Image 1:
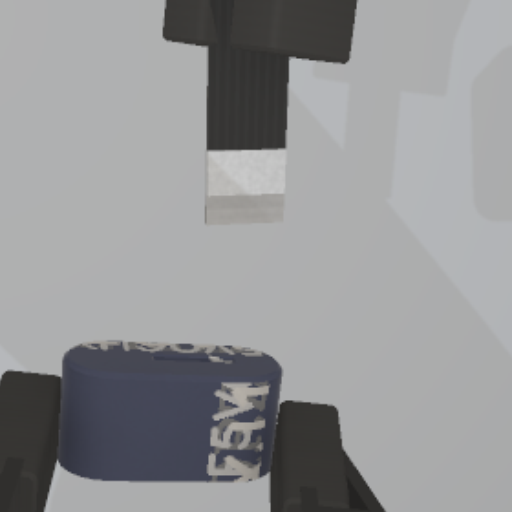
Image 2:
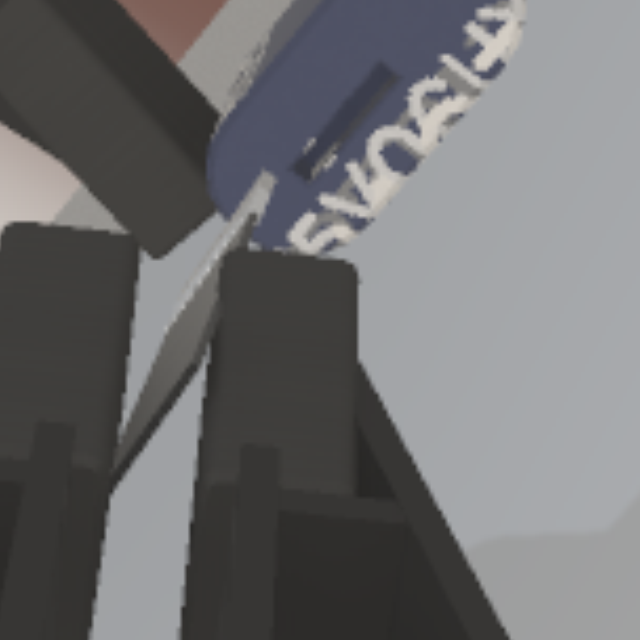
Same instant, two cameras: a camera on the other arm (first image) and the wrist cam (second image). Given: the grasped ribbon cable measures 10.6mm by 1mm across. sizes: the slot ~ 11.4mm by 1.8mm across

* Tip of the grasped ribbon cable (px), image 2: [229, 233]
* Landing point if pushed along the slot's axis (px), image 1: [229, 370]
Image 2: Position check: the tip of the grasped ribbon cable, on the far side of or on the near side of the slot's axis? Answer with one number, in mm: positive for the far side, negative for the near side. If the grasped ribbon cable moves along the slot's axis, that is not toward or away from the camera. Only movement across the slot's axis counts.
2.4
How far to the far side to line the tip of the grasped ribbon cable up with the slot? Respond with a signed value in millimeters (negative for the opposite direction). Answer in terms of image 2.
-2.4
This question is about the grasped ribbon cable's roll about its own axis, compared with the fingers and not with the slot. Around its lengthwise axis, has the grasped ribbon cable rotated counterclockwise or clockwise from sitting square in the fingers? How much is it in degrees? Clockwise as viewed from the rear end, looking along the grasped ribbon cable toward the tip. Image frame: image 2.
26° clockwise
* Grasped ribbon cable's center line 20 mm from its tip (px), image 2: [193, 319]
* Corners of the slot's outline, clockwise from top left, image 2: [380, 64], [399, 78], [309, 184], [290, 170]
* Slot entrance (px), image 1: [193, 358]
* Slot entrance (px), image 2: [344, 125]
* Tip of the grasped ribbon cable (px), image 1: [244, 222]
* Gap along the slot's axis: 21.3 mm
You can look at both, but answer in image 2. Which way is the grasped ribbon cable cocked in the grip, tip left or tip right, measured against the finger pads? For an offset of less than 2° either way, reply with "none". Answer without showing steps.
Right
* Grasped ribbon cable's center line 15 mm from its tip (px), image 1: [247, 111]
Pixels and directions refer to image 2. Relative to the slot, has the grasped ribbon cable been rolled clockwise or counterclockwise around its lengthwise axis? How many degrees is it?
4° counterclockwise
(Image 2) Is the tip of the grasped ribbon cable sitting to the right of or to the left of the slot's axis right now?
Left
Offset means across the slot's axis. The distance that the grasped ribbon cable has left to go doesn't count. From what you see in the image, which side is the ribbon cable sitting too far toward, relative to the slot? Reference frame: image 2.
The left
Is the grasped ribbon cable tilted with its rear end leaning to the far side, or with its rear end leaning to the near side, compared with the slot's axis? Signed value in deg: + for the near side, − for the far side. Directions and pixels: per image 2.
6
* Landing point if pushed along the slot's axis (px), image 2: [263, 131]
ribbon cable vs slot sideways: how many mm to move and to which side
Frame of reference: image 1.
5.1 mm, left
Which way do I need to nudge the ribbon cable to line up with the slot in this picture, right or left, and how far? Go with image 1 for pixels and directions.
Left, 5.1 mm
